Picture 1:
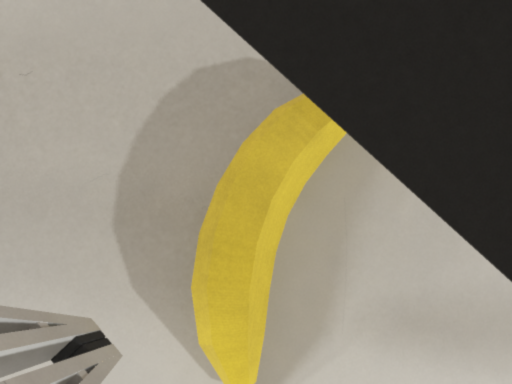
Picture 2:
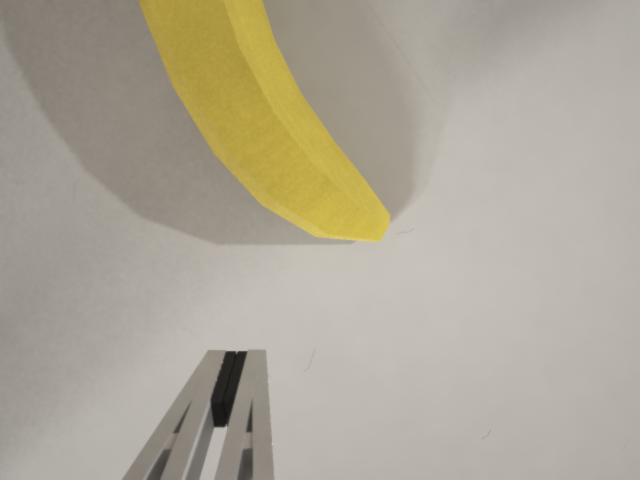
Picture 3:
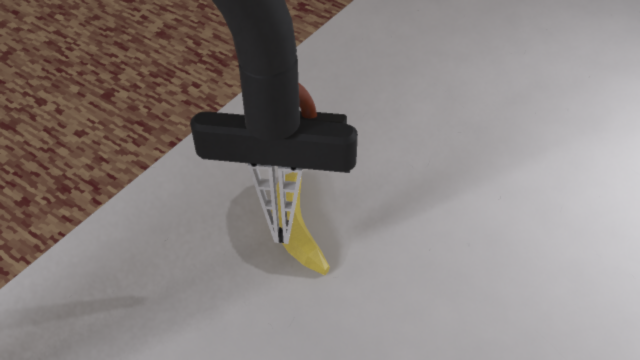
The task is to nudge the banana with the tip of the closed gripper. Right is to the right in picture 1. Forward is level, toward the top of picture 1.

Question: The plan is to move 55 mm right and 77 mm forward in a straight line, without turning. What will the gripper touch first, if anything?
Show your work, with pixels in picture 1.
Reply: Path of the gripper's tip: (96, 347) to (294, 87)
Height above the table: 66 mm to 66 mm
Nothing is in the way.
Answer: Nothing
